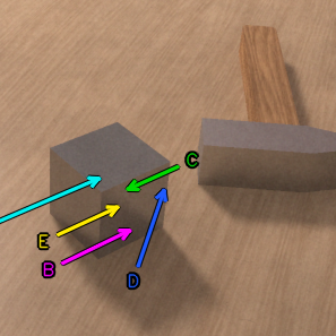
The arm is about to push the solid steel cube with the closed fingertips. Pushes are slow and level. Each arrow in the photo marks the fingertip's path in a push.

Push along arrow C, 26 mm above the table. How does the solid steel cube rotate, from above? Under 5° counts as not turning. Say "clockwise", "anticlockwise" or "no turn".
clockwise
